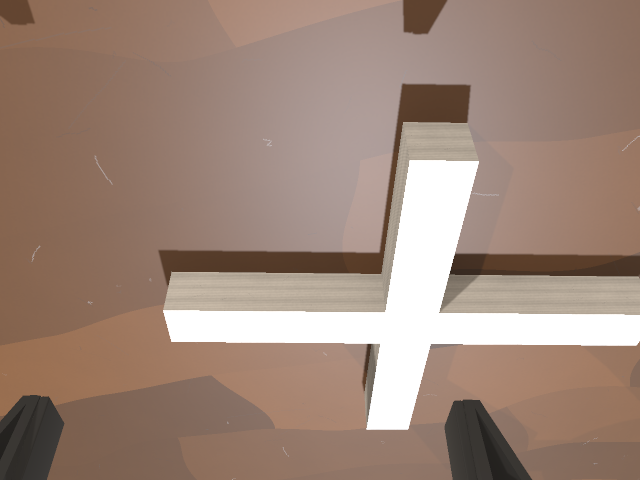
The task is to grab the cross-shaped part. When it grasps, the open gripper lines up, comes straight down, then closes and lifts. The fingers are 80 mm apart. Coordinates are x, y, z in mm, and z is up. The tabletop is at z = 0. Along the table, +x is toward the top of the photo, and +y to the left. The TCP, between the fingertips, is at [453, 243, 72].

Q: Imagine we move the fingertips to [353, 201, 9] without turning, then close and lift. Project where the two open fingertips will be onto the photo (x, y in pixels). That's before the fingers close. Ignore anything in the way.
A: [289, 388] and [490, 390]

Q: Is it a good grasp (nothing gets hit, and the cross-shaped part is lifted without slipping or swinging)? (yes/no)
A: yes

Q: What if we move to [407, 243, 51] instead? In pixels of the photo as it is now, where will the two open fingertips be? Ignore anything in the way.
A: [130, 419] and [412, 422]

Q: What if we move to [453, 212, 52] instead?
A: [222, 326] and [569, 331]
